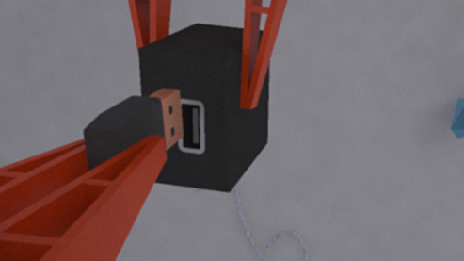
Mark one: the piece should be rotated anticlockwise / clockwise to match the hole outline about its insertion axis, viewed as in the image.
clockwise
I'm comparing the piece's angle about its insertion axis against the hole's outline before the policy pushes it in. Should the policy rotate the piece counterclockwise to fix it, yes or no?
No.
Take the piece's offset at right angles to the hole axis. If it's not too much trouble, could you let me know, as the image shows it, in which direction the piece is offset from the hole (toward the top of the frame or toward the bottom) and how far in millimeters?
Toward the top of the frame, 7.2 mm
